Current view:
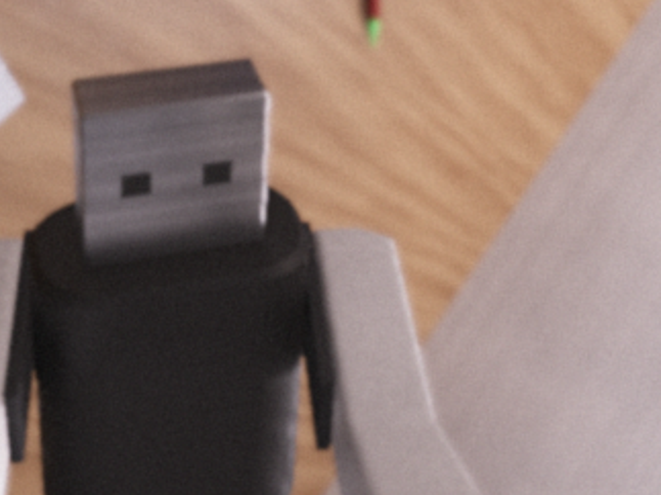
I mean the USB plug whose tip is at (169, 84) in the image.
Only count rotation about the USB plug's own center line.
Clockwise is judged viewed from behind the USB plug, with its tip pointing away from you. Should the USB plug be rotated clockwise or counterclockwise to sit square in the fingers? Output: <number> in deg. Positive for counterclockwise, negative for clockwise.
11

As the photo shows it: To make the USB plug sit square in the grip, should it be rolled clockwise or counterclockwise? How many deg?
11° clockwise

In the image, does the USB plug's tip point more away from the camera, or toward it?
toward
